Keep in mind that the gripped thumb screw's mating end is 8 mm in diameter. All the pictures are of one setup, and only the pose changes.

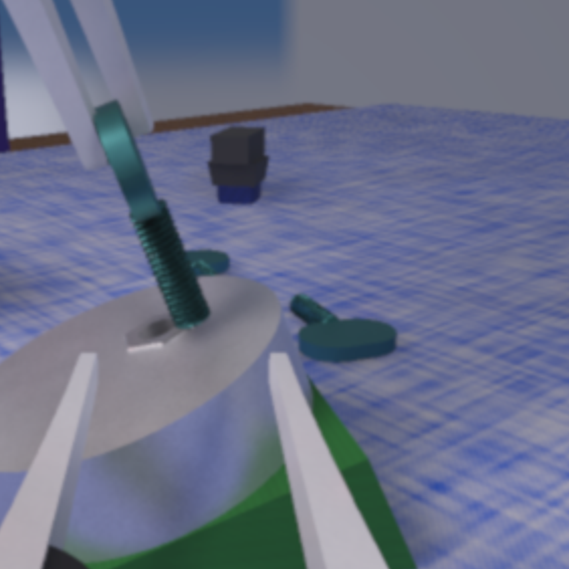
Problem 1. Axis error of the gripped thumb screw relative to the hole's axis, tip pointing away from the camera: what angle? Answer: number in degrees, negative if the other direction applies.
0
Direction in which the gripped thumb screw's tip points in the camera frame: [0.36, 0.88, 0.32]

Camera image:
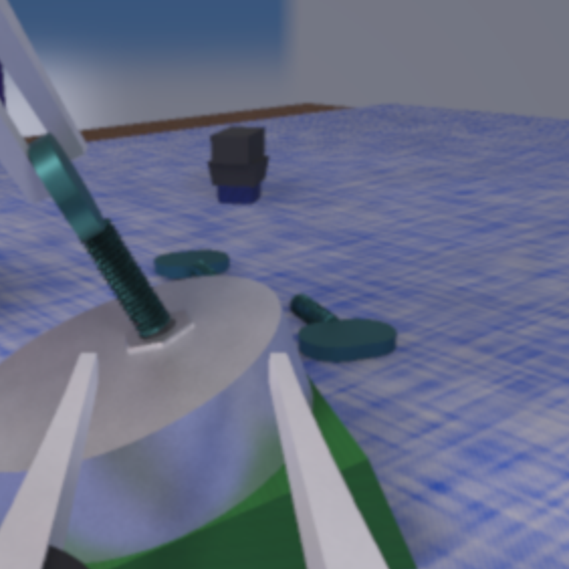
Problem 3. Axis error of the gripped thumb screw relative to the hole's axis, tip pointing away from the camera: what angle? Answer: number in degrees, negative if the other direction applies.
-2
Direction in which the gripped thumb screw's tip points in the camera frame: [0.50, 0.82, 0.28]

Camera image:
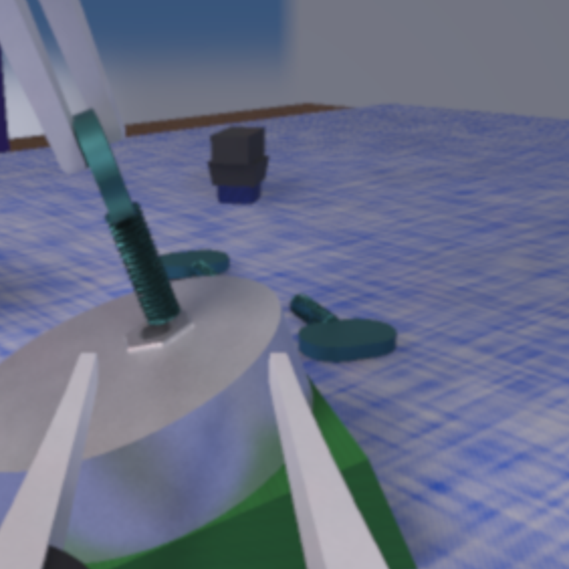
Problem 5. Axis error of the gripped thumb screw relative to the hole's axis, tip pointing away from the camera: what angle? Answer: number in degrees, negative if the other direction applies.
0
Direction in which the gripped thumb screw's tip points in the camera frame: [0.34, 0.88, 0.32]

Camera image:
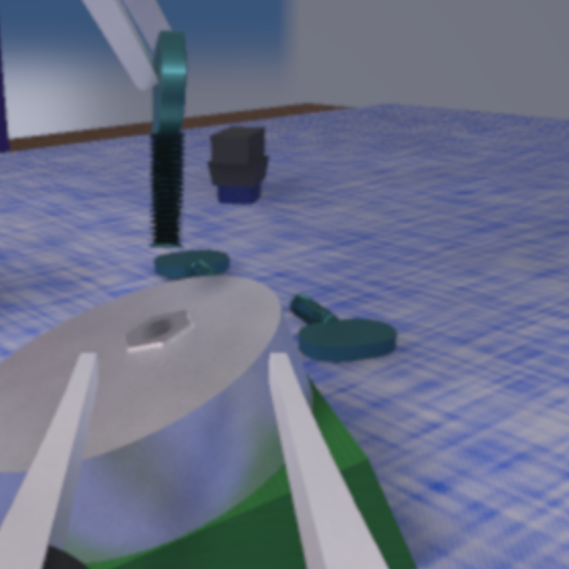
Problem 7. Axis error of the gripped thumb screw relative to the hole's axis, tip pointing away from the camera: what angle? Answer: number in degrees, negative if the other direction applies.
-17
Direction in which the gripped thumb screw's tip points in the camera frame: [-0.01, 1.00, 0.00]

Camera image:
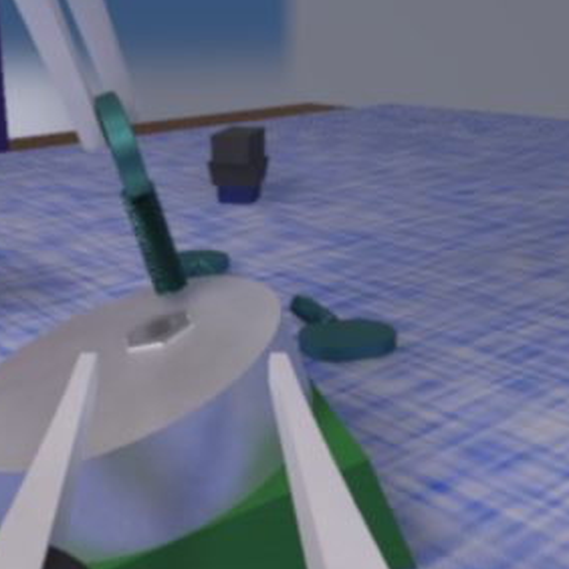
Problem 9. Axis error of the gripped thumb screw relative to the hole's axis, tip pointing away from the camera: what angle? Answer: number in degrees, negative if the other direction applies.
+1
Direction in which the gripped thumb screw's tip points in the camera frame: [0.31, 0.89, 0.33]

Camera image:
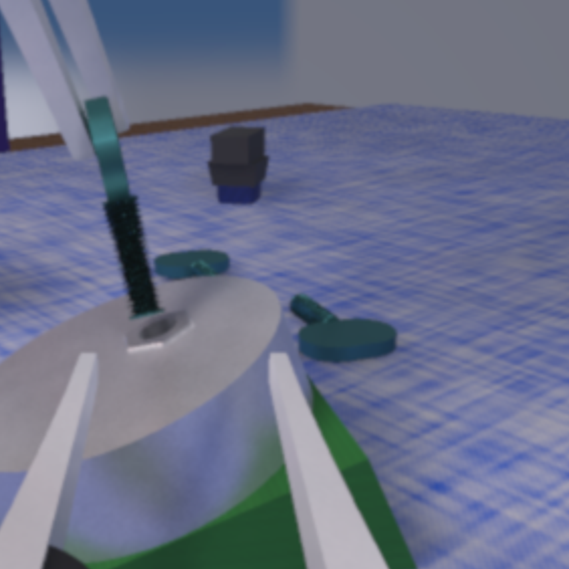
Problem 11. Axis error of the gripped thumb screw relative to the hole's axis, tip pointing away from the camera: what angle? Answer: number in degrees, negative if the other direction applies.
-19
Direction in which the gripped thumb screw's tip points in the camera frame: [0.23, 0.97, -0.01]

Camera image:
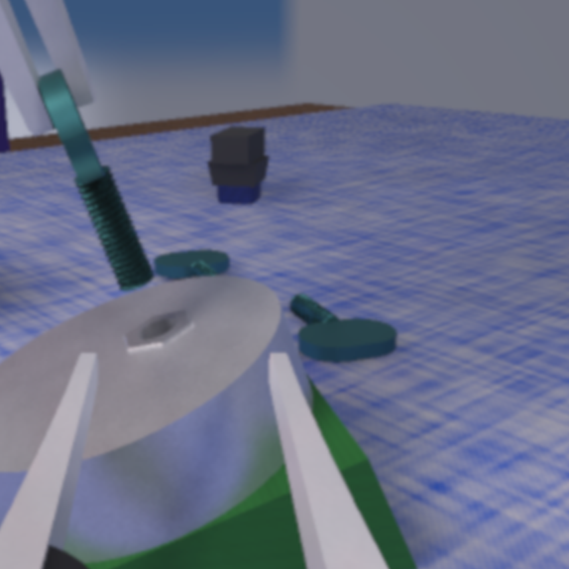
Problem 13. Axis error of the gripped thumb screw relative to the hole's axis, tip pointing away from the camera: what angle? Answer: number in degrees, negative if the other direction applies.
0
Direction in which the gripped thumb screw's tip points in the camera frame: [0.35, 0.88, 0.32]

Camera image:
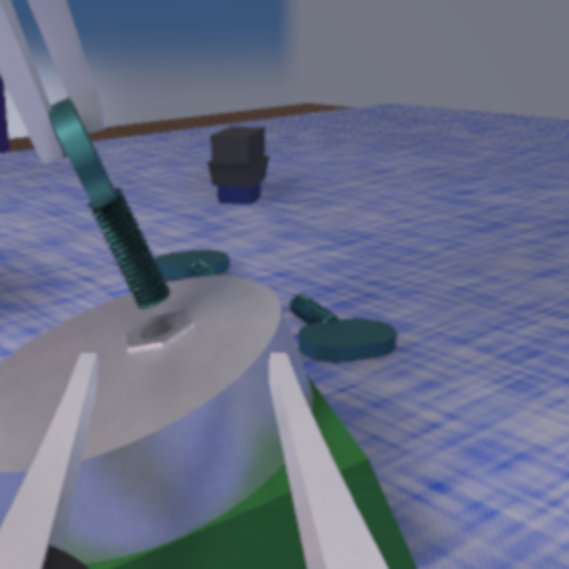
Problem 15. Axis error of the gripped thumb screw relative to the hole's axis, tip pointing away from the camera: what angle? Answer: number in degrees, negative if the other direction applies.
-1
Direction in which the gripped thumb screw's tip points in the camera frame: [0.40, 0.86, 0.31]
